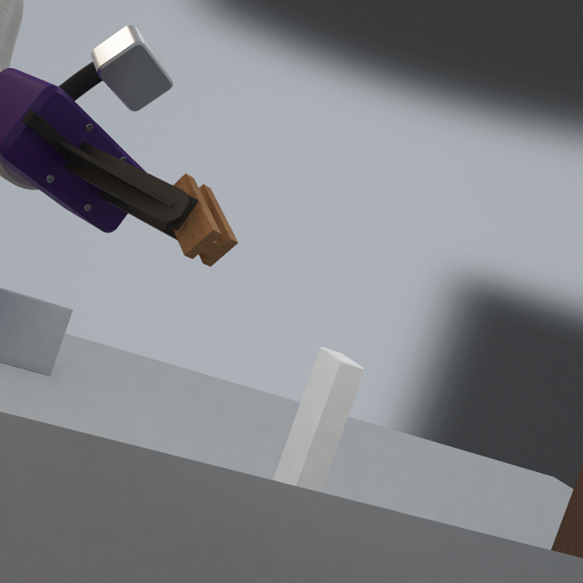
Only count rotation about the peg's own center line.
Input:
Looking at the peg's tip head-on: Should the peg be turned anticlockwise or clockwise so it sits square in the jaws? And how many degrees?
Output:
Clockwise, 13 deg
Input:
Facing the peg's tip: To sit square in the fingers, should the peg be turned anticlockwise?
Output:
No
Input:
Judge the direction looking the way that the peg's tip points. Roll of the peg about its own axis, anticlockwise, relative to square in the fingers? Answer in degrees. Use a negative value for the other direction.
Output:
-13
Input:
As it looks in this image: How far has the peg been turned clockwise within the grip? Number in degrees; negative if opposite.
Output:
-13
